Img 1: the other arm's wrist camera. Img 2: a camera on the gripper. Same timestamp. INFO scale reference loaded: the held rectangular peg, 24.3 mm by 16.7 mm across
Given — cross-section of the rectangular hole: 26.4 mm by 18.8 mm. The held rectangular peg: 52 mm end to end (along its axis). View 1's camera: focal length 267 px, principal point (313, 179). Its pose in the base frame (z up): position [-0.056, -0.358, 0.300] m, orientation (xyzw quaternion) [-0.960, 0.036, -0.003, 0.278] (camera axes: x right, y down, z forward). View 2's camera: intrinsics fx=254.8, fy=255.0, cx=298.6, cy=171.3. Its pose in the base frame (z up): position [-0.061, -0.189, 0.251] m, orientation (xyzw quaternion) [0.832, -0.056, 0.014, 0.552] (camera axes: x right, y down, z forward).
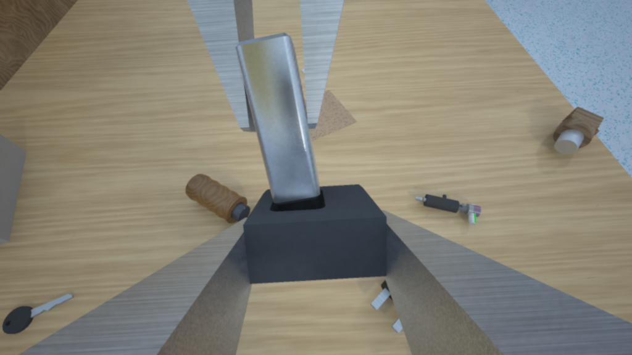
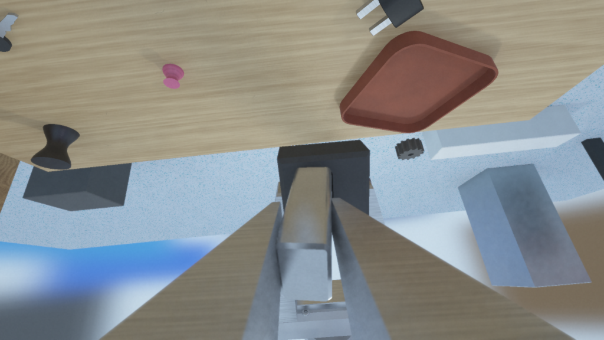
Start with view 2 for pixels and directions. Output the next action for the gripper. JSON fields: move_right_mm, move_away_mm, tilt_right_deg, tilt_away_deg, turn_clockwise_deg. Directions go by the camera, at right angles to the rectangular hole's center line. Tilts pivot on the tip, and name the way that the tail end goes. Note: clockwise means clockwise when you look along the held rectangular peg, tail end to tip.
{"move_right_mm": -0.2, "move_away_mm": 4.0, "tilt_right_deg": 8, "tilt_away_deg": -4, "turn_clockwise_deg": -1}
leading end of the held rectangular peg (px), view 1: (298, 191)
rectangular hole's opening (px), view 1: (298, 198)
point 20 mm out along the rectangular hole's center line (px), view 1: (294, 145)
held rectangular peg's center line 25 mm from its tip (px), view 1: (284, 126)
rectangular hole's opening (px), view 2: (314, 194)
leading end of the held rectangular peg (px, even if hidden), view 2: (314, 188)
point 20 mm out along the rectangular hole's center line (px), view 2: (317, 215)
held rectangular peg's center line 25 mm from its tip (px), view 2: (310, 220)
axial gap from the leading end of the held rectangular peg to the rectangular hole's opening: 1.9 mm
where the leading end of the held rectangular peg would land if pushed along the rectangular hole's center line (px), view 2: (314, 187)
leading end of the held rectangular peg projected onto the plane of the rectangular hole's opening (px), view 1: (299, 195)
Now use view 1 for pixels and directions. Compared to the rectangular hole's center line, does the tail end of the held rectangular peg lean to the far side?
no
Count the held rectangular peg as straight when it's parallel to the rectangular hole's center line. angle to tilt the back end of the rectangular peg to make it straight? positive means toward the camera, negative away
-4°
